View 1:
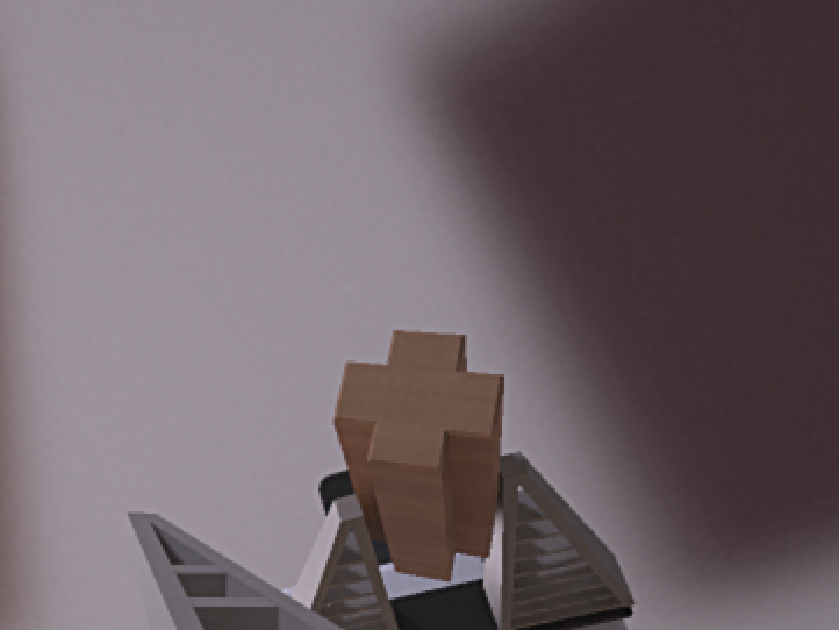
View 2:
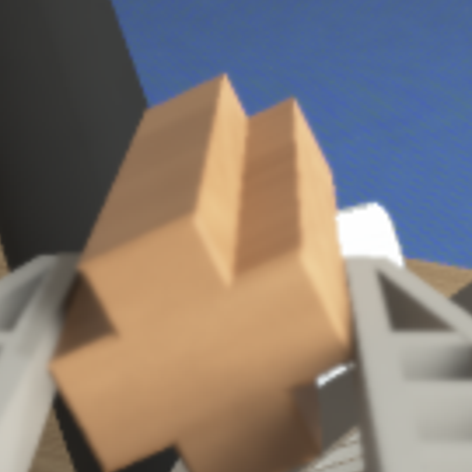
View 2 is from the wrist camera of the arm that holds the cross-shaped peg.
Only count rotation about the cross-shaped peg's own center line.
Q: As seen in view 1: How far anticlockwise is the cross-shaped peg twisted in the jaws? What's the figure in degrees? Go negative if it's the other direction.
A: -26

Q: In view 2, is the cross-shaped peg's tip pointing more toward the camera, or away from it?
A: Away

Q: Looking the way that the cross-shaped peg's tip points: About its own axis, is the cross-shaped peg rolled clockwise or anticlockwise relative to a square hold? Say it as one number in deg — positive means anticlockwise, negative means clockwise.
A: 26

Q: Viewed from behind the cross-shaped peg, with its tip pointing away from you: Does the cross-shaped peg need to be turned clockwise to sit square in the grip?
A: Yes
